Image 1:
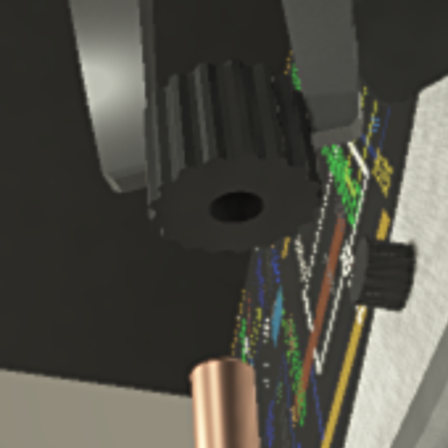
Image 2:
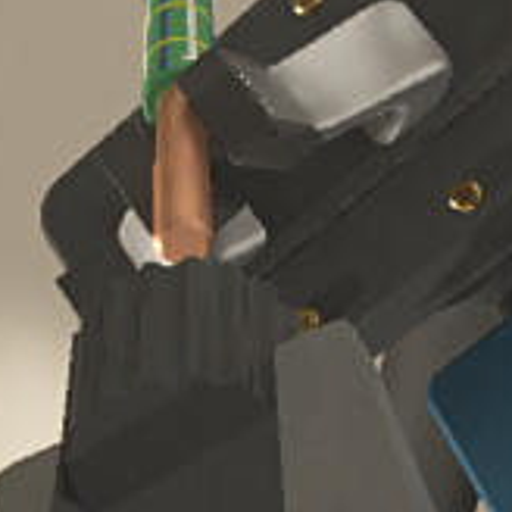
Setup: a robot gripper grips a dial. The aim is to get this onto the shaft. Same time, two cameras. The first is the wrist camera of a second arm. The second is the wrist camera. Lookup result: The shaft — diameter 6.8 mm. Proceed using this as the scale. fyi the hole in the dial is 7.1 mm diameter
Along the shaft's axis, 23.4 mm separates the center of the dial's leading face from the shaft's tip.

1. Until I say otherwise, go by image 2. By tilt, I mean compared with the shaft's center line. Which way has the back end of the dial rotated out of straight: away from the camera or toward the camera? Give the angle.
Away from the camera, 3°
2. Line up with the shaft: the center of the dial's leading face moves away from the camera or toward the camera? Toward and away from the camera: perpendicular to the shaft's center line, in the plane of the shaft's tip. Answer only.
away
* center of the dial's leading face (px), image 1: [236, 207]
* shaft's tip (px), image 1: [222, 368]
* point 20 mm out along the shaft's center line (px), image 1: [213, 217]
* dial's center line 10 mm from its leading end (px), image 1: [228, 146]
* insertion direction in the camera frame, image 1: [0.06, 0.92, -0.39]
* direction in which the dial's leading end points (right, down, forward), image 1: [0.10, 0.93, -0.36]
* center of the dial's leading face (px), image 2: [187, 349]
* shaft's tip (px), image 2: [183, 245]
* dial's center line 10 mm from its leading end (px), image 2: [188, 427]
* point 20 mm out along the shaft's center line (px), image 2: [185, 360]
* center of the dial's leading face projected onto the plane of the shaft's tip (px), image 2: [185, 214]
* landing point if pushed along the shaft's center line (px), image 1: [249, 377]
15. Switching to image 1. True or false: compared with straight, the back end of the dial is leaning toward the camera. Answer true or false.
true
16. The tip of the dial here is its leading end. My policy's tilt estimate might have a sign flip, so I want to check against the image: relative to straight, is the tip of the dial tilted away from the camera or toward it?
The tip is tilted away from the camera.
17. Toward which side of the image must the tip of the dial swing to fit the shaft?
Left
